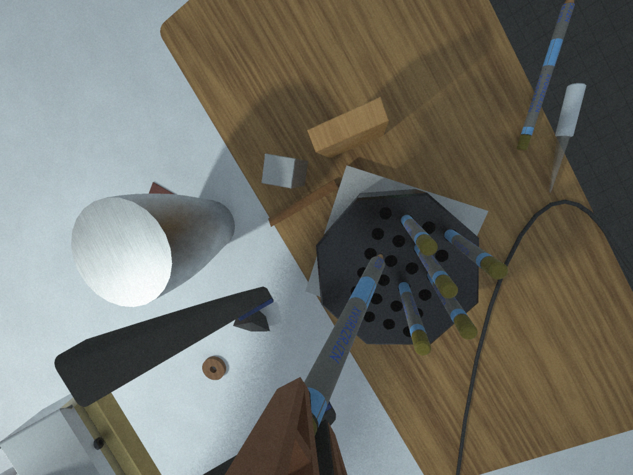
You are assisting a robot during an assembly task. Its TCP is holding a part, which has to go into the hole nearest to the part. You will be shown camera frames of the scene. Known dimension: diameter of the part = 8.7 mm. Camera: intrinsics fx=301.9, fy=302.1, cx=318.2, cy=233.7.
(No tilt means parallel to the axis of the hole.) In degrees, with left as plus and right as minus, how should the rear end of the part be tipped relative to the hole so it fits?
-12°
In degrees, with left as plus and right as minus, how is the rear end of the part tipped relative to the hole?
+12°
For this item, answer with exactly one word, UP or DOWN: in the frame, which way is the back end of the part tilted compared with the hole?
DOWN
